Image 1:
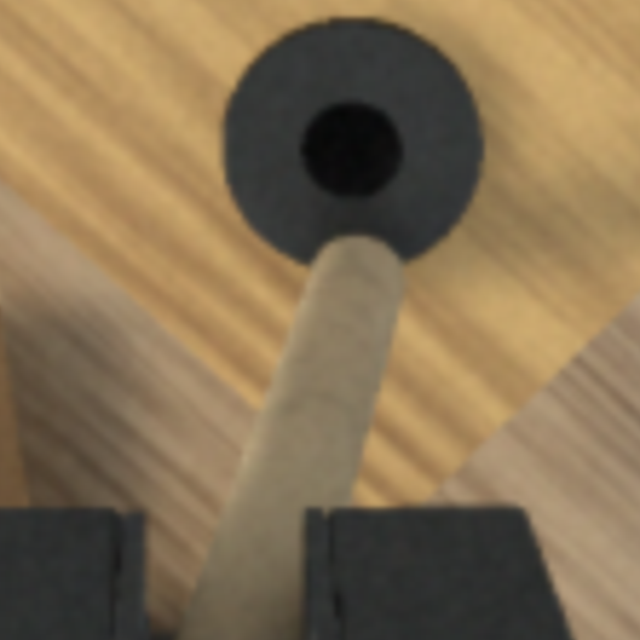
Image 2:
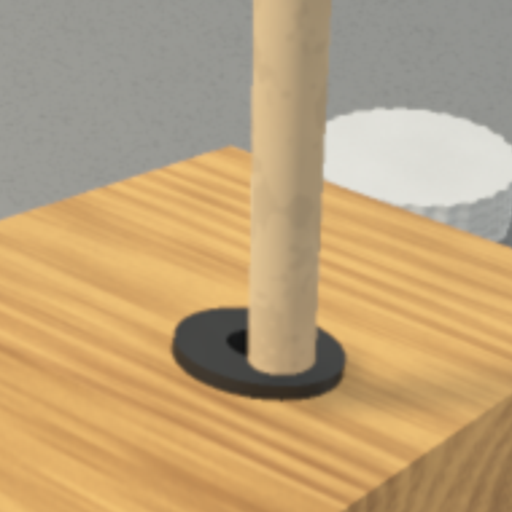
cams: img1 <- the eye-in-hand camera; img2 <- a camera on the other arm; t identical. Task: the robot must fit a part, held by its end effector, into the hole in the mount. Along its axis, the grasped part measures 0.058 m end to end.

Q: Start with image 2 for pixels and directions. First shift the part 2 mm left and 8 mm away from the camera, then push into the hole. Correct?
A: No. Swing the part's tail end 8° right and 2° away from the camera, pivoting on its tip. Then make that move, and push it straight in.
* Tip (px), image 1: (358, 281)
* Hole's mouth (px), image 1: (352, 150)
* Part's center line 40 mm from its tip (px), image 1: (265, 577)
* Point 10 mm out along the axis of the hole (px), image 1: (355, 201)
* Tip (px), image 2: (281, 358)
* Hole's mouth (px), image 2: (260, 344)
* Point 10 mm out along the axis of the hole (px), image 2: (276, 250)
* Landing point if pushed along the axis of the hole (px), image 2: (277, 382)
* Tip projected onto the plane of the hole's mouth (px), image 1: (357, 266)
